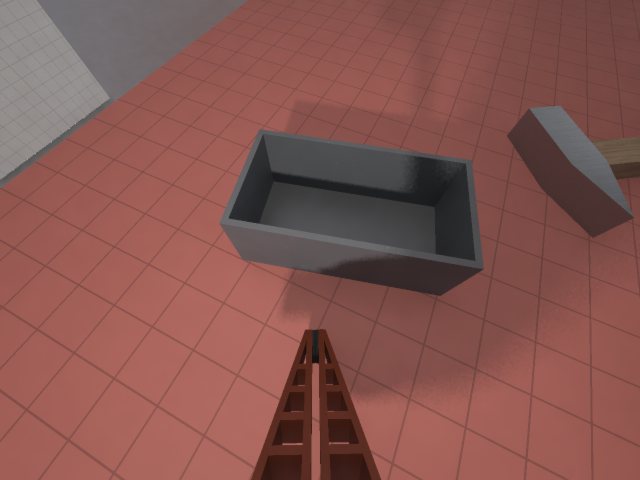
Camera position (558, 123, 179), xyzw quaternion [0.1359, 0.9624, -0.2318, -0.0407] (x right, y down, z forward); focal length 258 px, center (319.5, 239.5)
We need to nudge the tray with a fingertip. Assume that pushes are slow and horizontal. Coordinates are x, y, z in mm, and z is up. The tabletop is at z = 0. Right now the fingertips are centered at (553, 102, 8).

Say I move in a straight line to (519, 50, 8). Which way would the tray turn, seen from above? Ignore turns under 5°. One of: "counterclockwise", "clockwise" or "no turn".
no turn

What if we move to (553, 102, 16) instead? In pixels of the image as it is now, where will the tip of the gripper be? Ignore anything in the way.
(315, 331)

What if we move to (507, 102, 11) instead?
(382, 312)
